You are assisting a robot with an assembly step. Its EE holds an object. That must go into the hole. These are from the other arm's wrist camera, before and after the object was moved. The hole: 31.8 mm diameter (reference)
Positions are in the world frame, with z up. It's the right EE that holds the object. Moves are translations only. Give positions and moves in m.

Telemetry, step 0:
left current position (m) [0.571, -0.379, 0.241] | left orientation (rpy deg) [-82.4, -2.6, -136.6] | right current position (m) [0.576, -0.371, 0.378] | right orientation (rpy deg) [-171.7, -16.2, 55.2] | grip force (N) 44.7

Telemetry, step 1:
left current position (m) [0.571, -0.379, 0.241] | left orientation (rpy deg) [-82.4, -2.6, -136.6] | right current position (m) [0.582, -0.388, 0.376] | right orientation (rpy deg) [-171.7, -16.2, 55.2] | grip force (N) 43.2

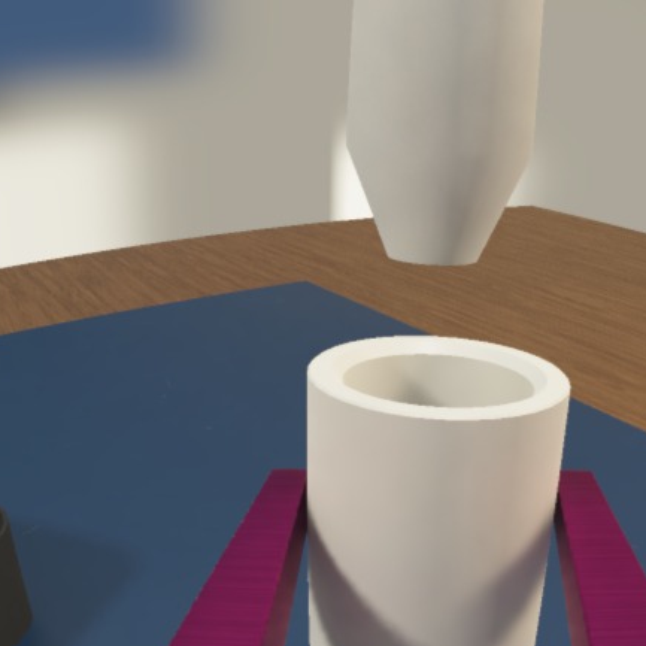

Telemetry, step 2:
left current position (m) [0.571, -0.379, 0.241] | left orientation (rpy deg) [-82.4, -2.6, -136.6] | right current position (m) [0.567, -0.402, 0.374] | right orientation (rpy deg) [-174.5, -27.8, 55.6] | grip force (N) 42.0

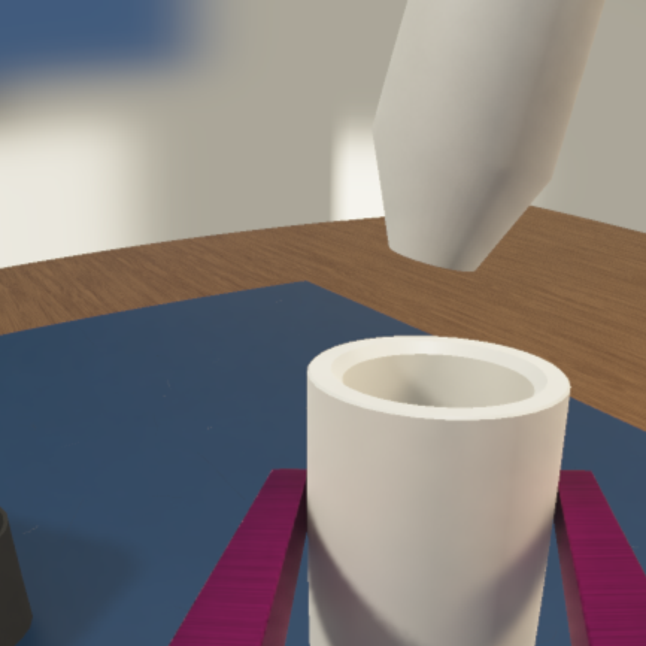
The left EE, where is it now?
[0.571, -0.379, 0.241]

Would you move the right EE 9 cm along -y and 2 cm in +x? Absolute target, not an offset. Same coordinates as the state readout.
[0.587, -0.492, 0.374]

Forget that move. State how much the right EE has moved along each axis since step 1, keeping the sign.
[-0.015, -0.014, -0.002]

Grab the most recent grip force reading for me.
42.0 N
